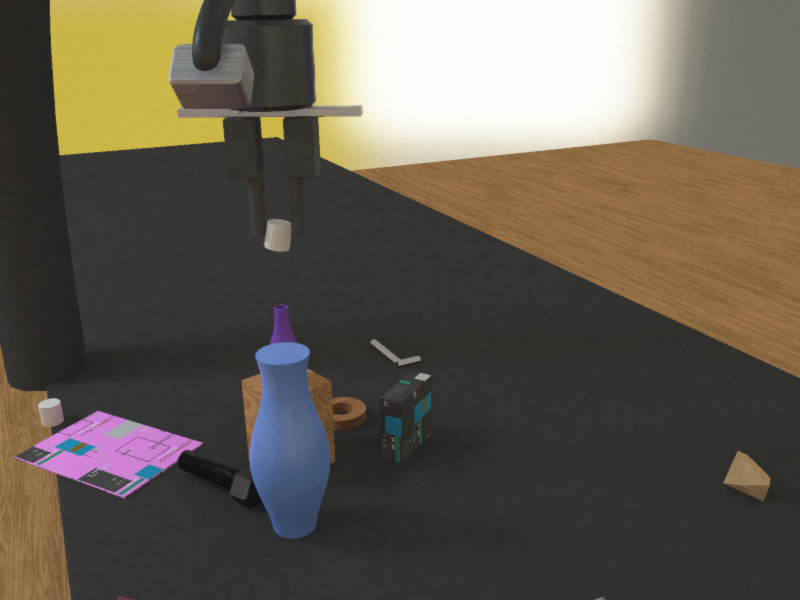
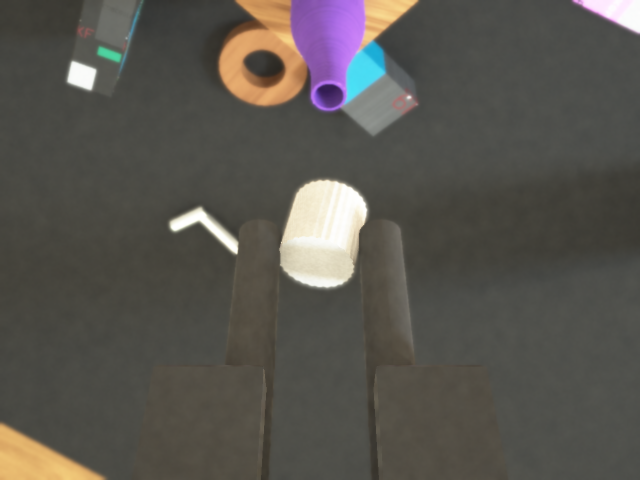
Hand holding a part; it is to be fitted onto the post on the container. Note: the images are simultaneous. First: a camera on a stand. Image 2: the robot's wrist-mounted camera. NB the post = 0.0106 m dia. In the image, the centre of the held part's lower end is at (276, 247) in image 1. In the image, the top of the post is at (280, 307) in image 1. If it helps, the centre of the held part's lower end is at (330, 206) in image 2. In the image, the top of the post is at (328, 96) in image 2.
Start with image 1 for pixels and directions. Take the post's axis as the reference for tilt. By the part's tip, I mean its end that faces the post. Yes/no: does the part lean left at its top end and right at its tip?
no
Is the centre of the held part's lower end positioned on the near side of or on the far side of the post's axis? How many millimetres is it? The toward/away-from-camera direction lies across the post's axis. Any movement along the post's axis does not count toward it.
0.4 mm to the far side
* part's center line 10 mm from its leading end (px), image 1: (278, 234)
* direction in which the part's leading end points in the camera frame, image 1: [-0.18, 0.92, 0.34]
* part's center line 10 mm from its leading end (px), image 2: (322, 236)
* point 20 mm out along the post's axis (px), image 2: (329, 139)
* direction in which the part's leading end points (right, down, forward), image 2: [0.20, -0.74, 0.65]
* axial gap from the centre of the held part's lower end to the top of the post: 45.4 mm
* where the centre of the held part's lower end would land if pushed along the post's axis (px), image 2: (328, 97)
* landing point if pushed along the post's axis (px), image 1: (281, 306)
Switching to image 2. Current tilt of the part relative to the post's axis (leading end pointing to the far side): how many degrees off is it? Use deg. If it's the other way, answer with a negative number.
-1
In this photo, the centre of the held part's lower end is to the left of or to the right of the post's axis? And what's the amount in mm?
0.0 mm
